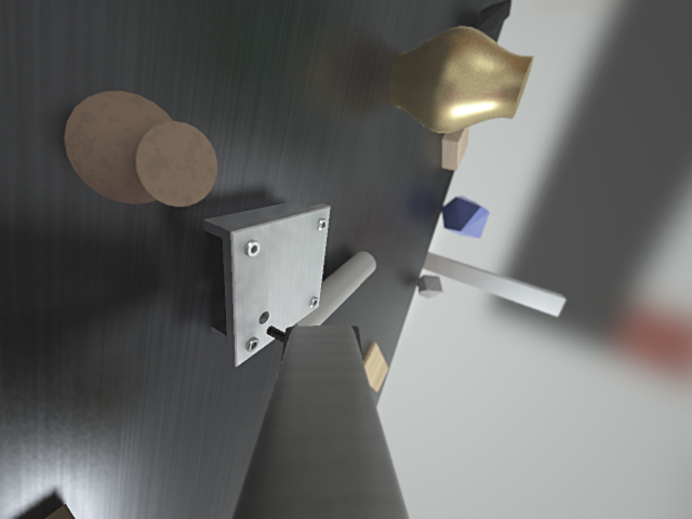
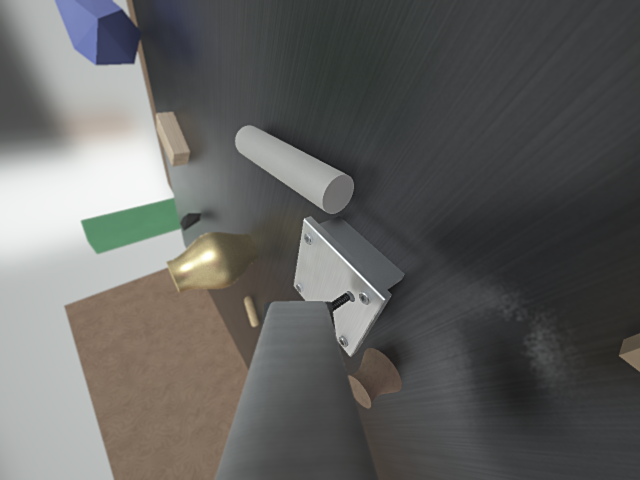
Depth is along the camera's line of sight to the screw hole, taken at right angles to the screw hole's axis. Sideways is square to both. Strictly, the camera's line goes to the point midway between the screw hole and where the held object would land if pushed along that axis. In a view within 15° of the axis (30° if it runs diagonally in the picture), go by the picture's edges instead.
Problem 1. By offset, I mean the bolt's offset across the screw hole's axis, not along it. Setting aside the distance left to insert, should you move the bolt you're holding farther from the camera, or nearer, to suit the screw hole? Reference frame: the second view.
Farther
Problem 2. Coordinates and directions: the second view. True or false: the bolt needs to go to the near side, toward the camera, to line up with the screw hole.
False
